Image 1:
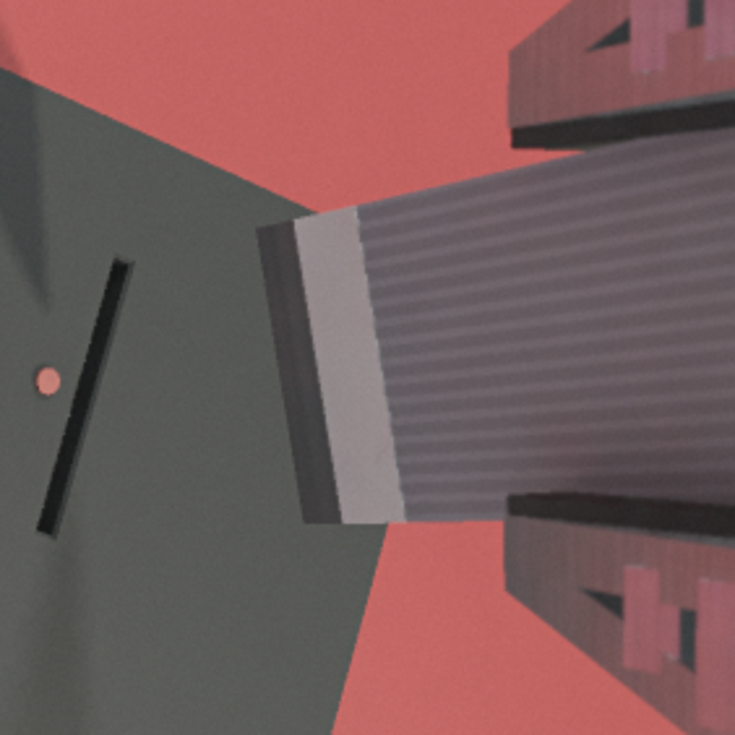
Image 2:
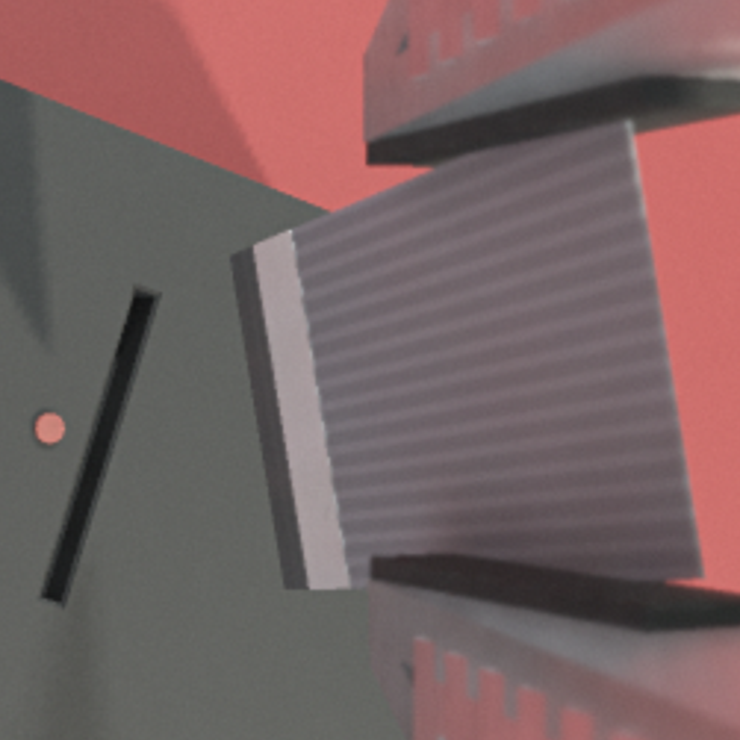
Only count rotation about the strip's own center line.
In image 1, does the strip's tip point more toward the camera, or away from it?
Away
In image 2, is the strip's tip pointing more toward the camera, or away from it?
Away
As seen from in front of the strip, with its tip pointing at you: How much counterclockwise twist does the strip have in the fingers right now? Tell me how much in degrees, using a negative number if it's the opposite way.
-7
